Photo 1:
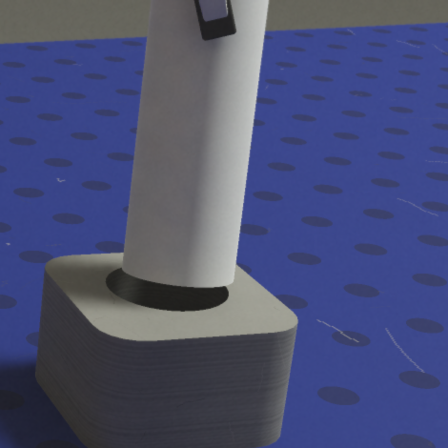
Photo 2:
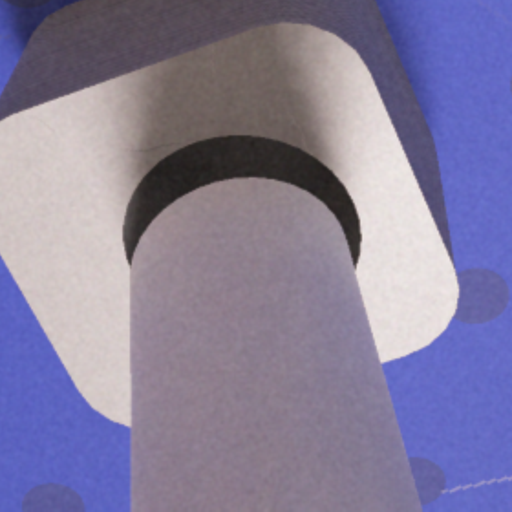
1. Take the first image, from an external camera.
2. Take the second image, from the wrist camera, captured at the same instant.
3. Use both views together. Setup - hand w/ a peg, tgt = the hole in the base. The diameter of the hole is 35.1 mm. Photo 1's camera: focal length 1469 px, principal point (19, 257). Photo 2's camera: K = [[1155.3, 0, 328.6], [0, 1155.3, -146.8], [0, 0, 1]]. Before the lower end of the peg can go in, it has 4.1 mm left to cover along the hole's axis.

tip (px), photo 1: (177, 274)
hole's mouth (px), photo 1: (167, 286)
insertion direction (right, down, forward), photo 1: [-0.07, 0.93, 0.36]
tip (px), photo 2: (241, 272)
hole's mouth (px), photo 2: (242, 239)
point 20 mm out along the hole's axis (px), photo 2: (231, 336)
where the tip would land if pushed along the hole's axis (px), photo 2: (243, 253)
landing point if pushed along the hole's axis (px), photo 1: (175, 287)

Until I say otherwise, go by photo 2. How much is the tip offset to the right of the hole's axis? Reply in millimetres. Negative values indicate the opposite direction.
0

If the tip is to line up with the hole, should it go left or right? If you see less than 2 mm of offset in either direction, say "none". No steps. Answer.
none

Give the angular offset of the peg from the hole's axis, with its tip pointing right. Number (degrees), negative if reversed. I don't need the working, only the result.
-9

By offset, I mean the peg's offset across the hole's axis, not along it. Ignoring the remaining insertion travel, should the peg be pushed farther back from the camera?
No.

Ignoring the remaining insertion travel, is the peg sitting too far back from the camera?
Yes.
